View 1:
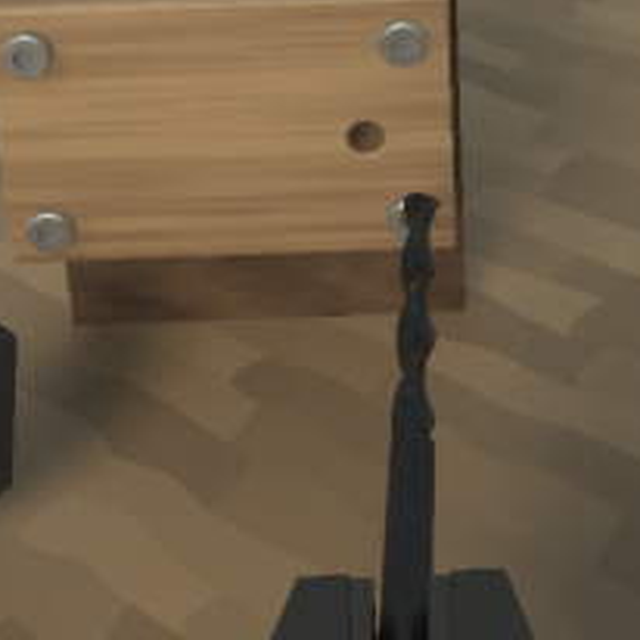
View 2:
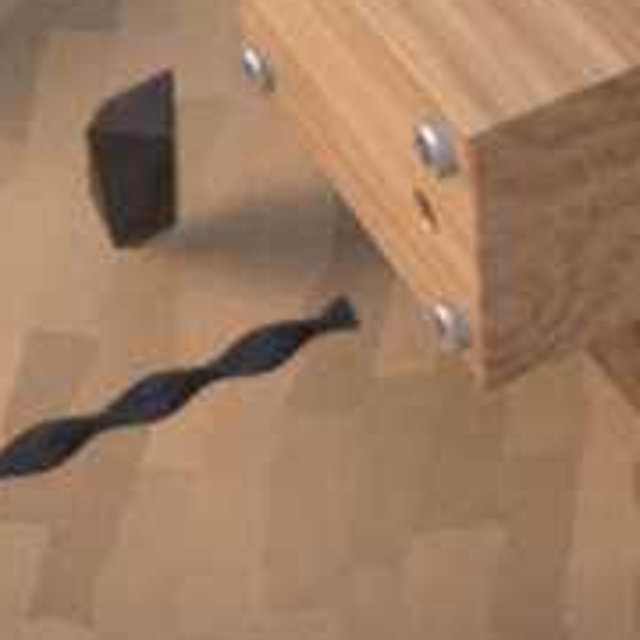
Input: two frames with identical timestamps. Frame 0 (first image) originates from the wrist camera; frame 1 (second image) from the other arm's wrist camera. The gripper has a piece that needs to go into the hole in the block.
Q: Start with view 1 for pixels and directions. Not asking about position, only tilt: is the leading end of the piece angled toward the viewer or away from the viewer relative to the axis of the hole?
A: toward

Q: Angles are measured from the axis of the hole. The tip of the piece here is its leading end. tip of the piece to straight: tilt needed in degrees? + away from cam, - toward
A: +2°

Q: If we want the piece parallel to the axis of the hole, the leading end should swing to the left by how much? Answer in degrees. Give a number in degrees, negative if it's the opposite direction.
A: +2

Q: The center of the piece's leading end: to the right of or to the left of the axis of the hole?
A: right

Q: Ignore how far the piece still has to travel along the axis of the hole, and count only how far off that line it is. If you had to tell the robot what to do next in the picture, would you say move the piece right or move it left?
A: I'd say move it left.
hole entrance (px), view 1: (366, 139)
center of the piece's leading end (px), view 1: (422, 200)
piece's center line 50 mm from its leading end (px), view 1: (406, 587)
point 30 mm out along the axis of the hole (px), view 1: (356, 306)
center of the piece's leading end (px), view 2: (351, 311)
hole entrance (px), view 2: (425, 214)
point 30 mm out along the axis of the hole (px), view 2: (139, 339)
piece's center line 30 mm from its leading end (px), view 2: (45, 446)
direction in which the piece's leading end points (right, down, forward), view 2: [0.86, -0.36, 0.36]
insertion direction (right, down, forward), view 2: [0.84, -0.36, 0.40]
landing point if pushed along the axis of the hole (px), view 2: (459, 262)
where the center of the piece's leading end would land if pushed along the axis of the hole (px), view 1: (422, 142)

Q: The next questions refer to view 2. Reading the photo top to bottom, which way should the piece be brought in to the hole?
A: Toward the top

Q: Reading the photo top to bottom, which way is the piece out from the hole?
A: Toward the bottom

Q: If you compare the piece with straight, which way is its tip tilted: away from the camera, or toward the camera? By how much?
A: Toward the camera, 2 degrees

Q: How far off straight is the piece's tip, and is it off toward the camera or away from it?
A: 2°, toward the camera
